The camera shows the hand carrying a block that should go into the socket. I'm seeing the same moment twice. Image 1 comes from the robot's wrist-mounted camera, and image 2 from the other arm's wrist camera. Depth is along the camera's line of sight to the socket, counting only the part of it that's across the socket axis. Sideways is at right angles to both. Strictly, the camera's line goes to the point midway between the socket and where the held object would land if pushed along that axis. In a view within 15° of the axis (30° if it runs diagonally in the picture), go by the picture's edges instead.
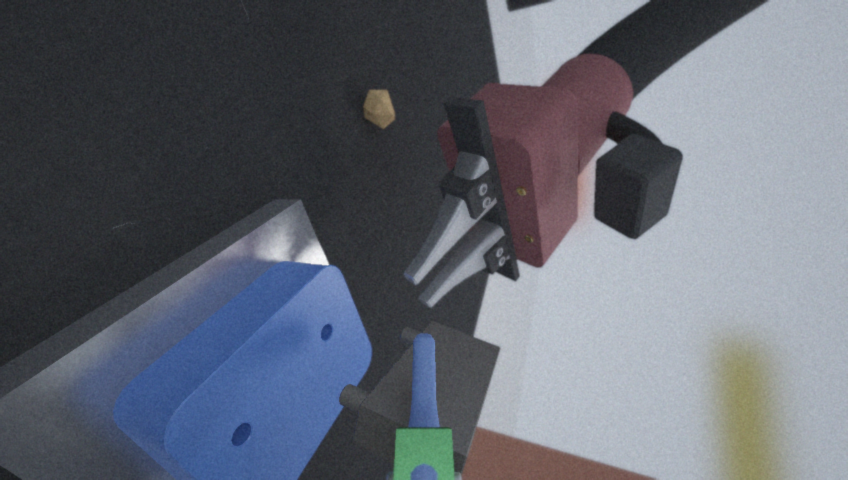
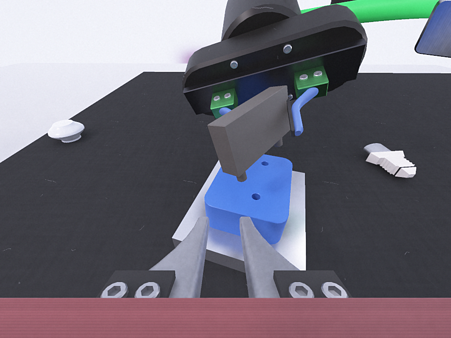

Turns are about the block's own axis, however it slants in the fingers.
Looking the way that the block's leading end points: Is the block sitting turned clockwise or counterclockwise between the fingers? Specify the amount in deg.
clockwise, 32°
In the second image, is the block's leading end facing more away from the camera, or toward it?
away
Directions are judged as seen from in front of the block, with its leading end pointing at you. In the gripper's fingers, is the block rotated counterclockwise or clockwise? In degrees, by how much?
counterclockwise, 32°
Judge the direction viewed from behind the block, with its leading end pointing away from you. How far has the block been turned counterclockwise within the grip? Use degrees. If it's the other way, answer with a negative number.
-32
